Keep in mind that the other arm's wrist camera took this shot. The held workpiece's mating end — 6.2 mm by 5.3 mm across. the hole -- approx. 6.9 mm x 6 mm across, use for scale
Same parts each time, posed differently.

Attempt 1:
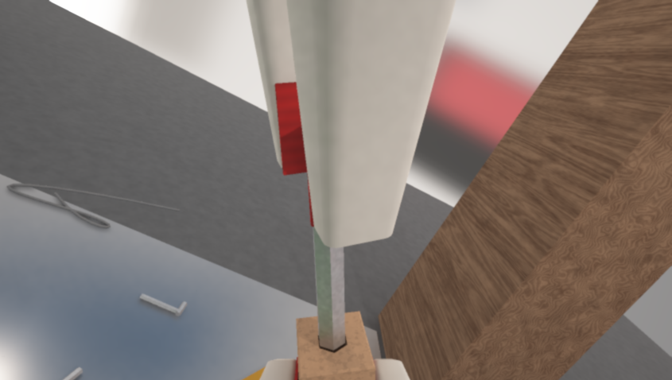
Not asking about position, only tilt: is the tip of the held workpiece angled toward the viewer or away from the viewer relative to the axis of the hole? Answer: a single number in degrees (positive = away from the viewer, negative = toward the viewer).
-0.1
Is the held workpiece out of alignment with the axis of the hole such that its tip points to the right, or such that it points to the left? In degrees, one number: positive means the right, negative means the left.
-0.1
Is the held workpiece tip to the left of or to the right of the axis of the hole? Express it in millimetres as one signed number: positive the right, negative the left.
0
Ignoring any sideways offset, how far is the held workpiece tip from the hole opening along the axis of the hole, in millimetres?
0 mm

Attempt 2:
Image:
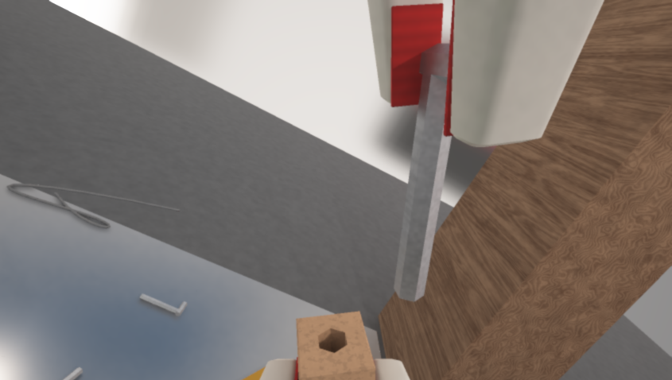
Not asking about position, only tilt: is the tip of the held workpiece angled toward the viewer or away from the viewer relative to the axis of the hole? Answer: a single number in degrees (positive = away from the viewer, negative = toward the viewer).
-2.4
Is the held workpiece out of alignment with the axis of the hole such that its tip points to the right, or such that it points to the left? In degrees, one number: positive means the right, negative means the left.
-4.2
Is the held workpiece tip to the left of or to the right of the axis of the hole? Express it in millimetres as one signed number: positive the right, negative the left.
16
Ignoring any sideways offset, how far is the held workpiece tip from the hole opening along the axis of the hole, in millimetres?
11 mm

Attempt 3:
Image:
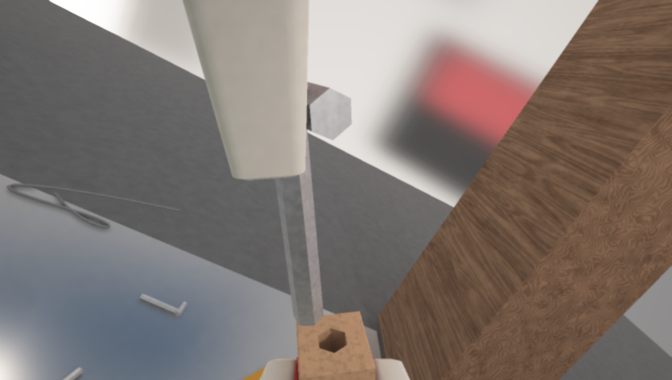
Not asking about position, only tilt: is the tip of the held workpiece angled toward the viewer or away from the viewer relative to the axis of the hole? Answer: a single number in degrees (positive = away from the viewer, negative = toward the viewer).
1.5
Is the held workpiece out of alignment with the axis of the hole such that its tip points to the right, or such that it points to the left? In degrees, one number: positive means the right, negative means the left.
1.7
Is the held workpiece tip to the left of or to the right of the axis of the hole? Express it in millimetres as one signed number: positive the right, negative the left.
-5
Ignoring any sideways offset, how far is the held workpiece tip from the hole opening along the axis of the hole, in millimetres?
7 mm
